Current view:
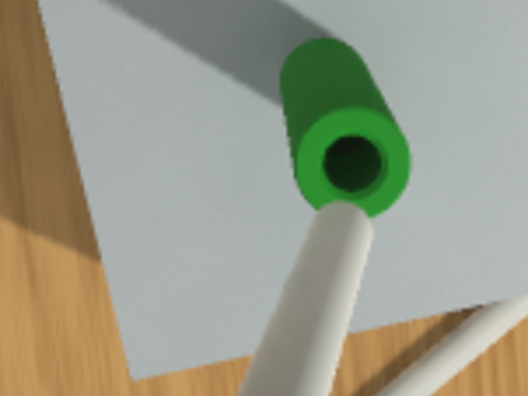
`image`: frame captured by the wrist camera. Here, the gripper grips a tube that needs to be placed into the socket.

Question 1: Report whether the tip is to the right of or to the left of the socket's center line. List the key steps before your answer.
Tip at (340, 232), socket at (352, 164)
Gap along the axis ≈ 20.0 mm
Pushed straight in, it lands at (330, 192)
Its miss has a component of 21.3 px left
Scale that way ≈ 8.21 px/mm
Offset = 21.3 / 8.21 = 2.6 mm
=> Left

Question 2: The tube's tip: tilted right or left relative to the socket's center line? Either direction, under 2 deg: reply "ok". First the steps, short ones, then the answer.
Tip at (340, 232)
30 mm back along its center line: (311, 315)
If it were straight, that would be at (361, 311)
The difference has a component of 49.0 px left
At about 10.84 px/mm, that's 49.0 / 10.84 = 4.5 mm
Its back end leans asin(4.5 / 30) = 9° that way, so its tip points right
=> Right

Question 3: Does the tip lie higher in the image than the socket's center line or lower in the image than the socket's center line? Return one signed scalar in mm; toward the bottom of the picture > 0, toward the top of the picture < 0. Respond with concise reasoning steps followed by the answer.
Tip at (340, 232), socket at (352, 164)
Gap along the axis ≈ 20.0 mm
Pushed straight in, it lands at (330, 192)
Its miss has a component of 27.7 px toward the bottom of the picture
Scale that way ≈ 8.05 px/mm
Offset = 27.7 / 8.05 = 3.4 mm
=> 3.4

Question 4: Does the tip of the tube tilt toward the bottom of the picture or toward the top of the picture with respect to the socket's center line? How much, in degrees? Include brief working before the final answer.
Tip at (340, 232)
30 mm back along its center line: (311, 315)
If it were straight, that would be at (361, 311)
The difference has a component of 5.0 px toward the bottom of the picture
At about 10.49 px/mm, that's 5.0 / 10.49 = 0.5 mm
Its back end leans asin(0.5 / 30) = 1° that way, so its tip points toward the top of the picture
=> 1 deg up

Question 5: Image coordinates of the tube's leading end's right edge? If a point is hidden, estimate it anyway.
(372, 233)

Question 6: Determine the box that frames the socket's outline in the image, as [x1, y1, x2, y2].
[322, 135, 381, 193]

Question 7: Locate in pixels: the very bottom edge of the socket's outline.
(351, 193)

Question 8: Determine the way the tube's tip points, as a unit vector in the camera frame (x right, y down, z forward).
[0.16, -0.17, 0.97]
